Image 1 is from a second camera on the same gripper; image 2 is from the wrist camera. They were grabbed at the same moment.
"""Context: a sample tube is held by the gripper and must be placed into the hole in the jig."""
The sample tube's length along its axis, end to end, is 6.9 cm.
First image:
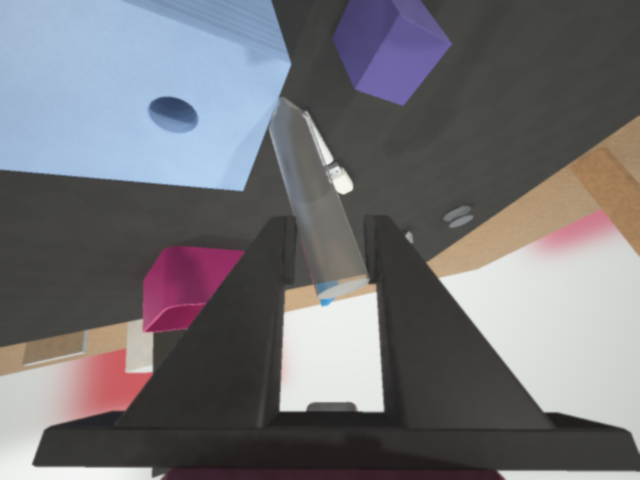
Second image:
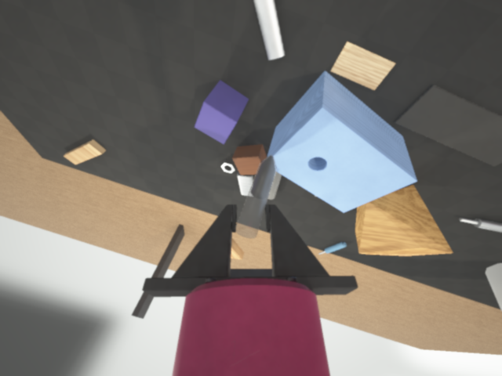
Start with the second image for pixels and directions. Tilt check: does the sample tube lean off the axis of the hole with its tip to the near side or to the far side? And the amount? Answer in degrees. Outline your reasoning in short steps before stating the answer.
Tip at (271, 156)
50 mm back along its center line: (254, 206)
If it were straight, that would be at (257, 207)
The difference has a component of 0.1 px to the near side
At about 0.84 px/mm, that's 0.1 / 0.84 = 0.1 mm
Its tail end leans asin(0.1 / 50) = 0° that way
Answer: 0°
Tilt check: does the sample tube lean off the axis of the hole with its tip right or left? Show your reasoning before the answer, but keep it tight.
Tip at (271, 156)
50 mm back along its center line: (254, 206)
If it were straight, that would be at (257, 207)
The difference has a component of 3.1 px left
At about 1.51 px/mm, that's 3.1 / 1.51 = 2.1 mm
Its tail end leans asin(2.1 / 50) = 2° that way, so its tip points right
Answer: Right
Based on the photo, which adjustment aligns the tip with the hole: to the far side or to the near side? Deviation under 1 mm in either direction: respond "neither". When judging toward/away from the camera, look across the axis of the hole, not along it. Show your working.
The second image: tip at (271, 156), hole at (317, 164)
The first image: tip at (281, 101), hole at (174, 117)
Let g be the gap along the axis, d the offset away from the second image's camera, and s the offset to the right in the second image
s ≈ -36.3 mm
In the second image it looks -5.0 mm out along the axis: 0.69 g + 0.71 d + 0.11 s = -5.0
In the first image it looks -10.9 mm out along the axis: 0.65 g - 0.67 d + 0.37 s = -10.9
Solving: g = 1.2 mm, d = -2.6 mm
Answer: Far side
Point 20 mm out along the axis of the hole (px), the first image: (176, 163)
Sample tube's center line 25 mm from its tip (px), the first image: (299, 155)
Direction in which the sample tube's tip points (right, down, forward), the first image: [-0.29, -0.87, 0.39]
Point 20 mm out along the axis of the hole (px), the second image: (315, 183)
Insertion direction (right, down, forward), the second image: [0.23, -0.76, 0.61]
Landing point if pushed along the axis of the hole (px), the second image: (271, 155)
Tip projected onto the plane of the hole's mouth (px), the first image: (281, 99)
